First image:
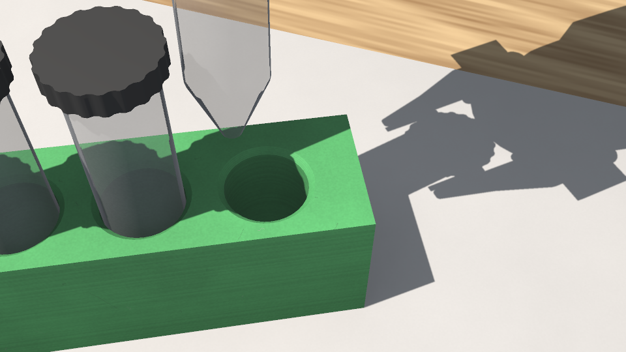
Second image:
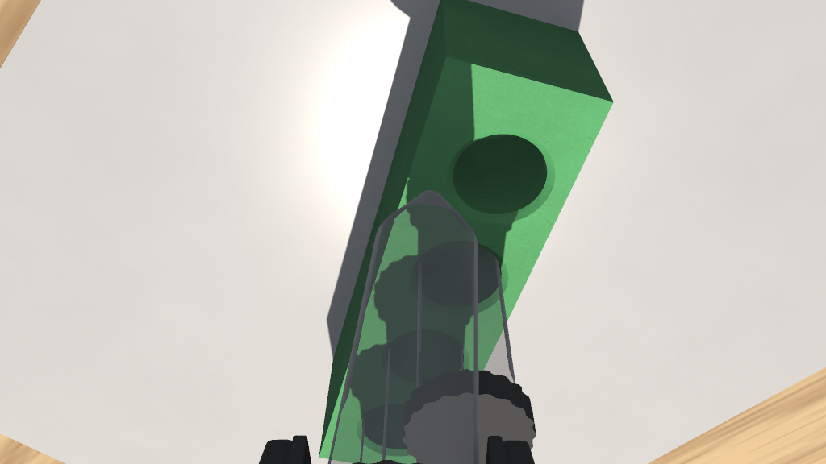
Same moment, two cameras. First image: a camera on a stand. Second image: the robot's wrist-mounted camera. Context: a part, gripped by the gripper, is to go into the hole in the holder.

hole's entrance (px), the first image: [266, 183]
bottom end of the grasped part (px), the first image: [232, 131]
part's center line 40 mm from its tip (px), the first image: [223, 31]
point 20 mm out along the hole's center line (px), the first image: [263, 141]
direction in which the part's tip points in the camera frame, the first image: [-0.02, 0.68, 0.74]
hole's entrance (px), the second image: [500, 179]
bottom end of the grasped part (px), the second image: [430, 200]
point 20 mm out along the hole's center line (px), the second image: [507, 218]
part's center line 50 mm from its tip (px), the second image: [419, 313]
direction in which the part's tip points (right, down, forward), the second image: [0.07, -0.55, 0.83]
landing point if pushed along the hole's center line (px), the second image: [430, 189]
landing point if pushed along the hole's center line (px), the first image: [233, 143]

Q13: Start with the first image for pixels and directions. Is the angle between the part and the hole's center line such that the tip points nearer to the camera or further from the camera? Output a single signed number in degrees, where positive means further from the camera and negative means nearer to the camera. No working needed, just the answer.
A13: -4

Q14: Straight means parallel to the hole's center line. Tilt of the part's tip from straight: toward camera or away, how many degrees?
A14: Toward, 4°

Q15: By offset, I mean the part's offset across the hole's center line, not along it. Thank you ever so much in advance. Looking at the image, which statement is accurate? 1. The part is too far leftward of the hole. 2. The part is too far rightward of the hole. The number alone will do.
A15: 1

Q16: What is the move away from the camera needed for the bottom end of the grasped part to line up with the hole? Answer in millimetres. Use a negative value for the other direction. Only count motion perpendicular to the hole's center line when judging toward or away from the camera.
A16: -18

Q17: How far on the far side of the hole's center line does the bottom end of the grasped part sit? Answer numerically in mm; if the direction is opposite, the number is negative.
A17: +18

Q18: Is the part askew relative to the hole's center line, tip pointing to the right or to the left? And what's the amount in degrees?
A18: left, 1°
